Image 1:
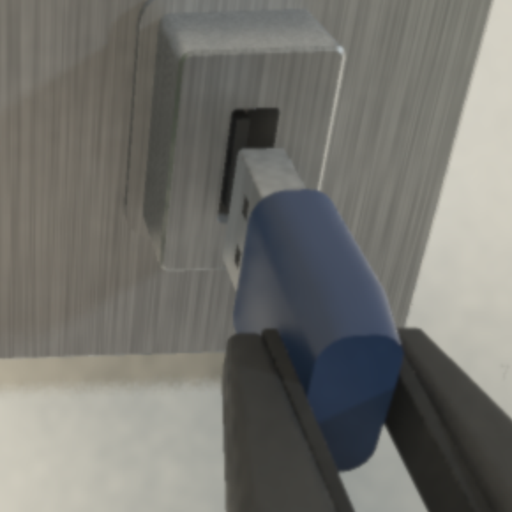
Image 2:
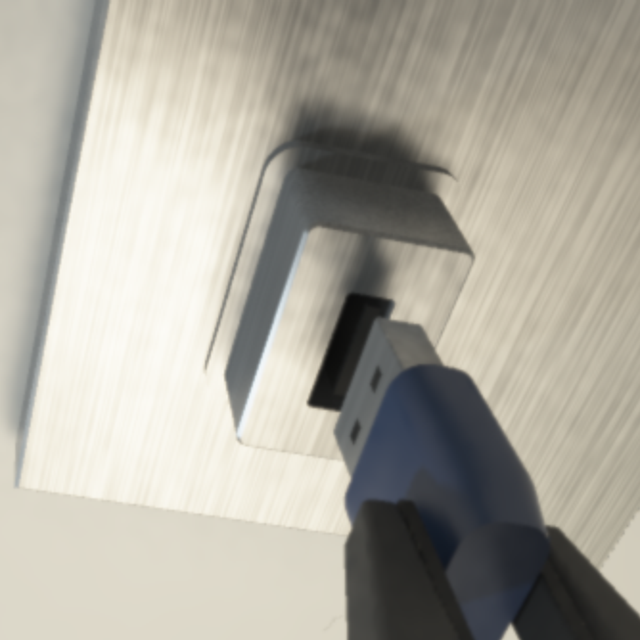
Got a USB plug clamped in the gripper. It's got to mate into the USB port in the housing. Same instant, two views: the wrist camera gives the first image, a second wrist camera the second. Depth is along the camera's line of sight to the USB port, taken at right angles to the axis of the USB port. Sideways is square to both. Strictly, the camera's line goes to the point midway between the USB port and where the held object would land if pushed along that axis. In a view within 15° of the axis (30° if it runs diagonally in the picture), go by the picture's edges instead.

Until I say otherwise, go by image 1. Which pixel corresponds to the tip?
(251,204)

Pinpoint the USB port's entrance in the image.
(247,167)

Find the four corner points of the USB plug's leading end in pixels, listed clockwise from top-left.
(238,148), (284,147), (264,256), (221,258)

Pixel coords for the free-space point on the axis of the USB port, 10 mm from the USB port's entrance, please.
(270,208)

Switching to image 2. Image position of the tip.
(375,380)

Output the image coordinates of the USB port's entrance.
(349,355)

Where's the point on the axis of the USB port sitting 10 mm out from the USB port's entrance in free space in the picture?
(369,409)

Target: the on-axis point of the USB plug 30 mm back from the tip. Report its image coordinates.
(463,570)

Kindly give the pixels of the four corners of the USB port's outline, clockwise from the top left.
(347,291), (397,300), (351,414), (304,406)

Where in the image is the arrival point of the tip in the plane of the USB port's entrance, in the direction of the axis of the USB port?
(362,345)

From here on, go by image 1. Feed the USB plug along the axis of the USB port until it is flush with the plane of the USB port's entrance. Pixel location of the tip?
(237,178)

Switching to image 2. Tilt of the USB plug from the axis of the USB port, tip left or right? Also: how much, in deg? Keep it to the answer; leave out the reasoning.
Left, 2 deg

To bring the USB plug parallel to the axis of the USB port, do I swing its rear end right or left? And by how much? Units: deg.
Left, 2 deg

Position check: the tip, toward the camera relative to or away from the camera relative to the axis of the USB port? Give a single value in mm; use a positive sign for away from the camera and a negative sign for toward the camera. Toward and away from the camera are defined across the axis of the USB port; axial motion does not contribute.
0

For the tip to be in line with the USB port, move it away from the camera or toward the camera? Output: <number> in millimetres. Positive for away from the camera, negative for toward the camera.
0

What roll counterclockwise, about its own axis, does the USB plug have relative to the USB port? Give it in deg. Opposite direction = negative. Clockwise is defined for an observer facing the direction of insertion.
0

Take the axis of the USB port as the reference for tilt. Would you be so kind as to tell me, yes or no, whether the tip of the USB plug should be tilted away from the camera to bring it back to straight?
No

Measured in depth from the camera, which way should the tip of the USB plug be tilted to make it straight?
Toward the camera

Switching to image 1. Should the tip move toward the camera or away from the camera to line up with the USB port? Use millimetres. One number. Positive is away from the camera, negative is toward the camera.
-1
